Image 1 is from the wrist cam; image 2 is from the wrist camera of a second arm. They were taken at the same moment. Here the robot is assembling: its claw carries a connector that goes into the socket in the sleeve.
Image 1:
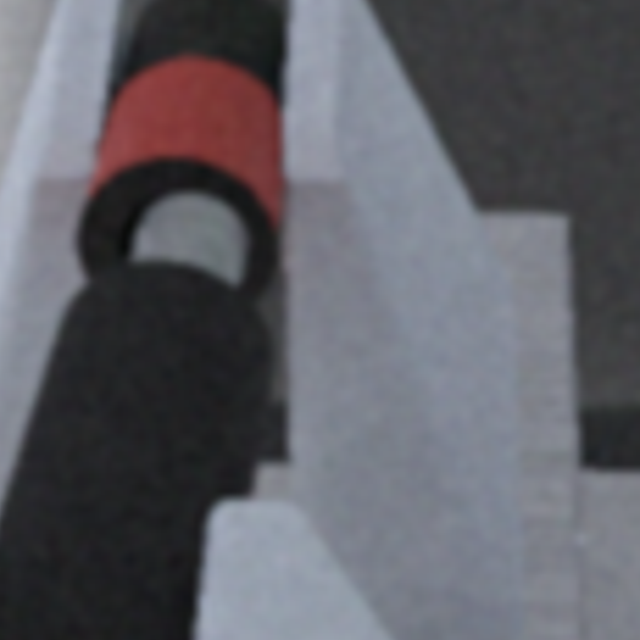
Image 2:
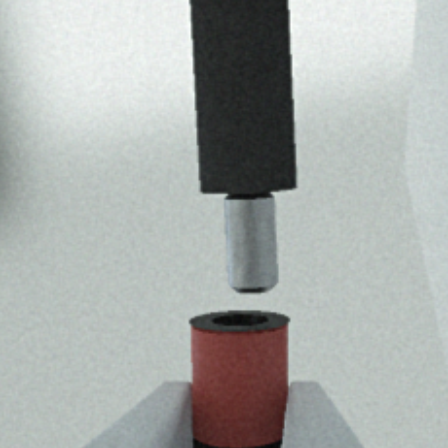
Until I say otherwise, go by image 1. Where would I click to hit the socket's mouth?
(177, 246)
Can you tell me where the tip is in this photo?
(195, 233)
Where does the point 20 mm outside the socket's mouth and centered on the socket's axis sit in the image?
(134, 468)
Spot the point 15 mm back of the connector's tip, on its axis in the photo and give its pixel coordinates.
(153, 403)
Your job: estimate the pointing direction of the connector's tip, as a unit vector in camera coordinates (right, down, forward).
[0.10, -0.44, 0.89]
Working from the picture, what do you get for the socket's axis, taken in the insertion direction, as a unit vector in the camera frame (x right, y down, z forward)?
[0.06, -0.41, 0.91]
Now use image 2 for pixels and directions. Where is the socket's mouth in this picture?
(239, 320)
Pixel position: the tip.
(253, 290)
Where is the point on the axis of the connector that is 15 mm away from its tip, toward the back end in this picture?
(247, 152)
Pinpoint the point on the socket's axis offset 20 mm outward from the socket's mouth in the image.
(238, 131)
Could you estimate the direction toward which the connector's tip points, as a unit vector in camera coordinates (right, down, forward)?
[0.04, 0.99, 0.10]
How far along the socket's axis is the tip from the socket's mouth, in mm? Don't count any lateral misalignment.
2.8 mm
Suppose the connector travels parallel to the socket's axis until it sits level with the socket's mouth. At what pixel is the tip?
(254, 315)
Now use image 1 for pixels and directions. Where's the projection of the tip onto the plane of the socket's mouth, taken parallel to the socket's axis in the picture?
(199, 206)
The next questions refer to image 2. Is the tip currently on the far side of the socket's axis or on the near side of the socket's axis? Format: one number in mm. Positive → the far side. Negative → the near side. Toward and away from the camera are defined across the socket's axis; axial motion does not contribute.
2.3
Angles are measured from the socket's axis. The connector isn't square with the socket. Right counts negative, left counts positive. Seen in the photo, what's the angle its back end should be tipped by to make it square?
-2°
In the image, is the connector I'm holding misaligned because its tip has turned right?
Yes
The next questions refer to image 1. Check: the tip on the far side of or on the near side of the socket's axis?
Near side
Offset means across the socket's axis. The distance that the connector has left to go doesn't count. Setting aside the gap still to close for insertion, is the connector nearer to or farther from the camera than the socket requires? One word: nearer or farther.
nearer
